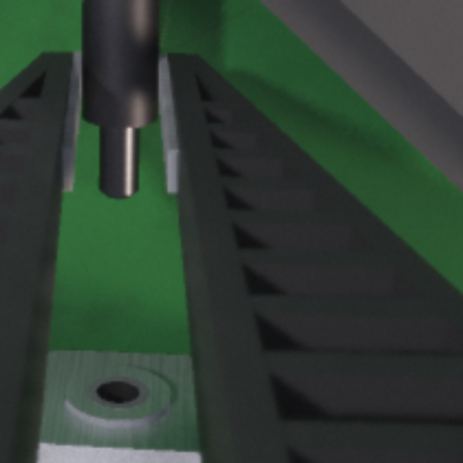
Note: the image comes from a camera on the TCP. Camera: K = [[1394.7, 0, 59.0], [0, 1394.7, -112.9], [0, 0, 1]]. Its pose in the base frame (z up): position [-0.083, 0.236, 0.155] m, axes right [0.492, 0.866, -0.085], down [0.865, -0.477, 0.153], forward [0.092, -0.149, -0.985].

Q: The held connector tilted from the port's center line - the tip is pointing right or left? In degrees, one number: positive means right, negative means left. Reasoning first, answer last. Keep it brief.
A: Tip at [118, 194]
20 mm back along its center line: [120, 51]
If it were straight, that would be at [120, 51]
The difference has a component of 0.2 px left
At about 7.49 px/mm, that's 0.2 / 7.49 = 0.0 mm
Its tail end leans asin(0.0 / 20) = 0° that way
So: 0
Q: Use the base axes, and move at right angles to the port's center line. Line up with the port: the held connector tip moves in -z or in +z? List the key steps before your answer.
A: Move right ≈ 0.3 mm, along [0.50, 0.87, -0.04]
Move away from the camera ≈ 4.0 mm, along [-0.02, -0.03, -1.00]
z: 0.3 × -0.04 + 4.0 × -1.0 = -4.0 mm
So: -z
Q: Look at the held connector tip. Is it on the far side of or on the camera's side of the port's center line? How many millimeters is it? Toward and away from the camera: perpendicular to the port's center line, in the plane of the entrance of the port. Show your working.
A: Tip at [118, 194], port at [117, 392]
Gap along the axis ≈ 31.0 mm
Pushed straight in, it lands at [115, 406]
Its miss has a component of 14.6 px towards the camera
Scale that way ≈ 3.67 px/mm
Offset = 14.6 / 3.67 = 4.0 mm
So: camera's side, 4.0 mm
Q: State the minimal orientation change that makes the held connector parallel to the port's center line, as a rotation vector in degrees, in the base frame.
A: [0, 0, 0]
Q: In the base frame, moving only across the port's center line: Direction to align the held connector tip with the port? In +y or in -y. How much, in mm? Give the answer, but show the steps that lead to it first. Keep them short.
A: Move right ≈ 0.3 mm, along [0.50, 0.87, -0.04]
Move away from the camera ≈ 4.0 mm, along [-0.02, -0.03, -1.00]
y: 0.3 × 0.87 + 4.0 × -0.03 = 0.1 mm
So: +y, 0.1 mm
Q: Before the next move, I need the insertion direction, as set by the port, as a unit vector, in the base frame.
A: [0.87, -0.50, 0.00]
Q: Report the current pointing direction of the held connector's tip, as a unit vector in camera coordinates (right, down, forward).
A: [-0.01, 0.99, 0.15]
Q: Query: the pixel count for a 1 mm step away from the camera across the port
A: 3.6
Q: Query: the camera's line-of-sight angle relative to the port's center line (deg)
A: 61 degrees
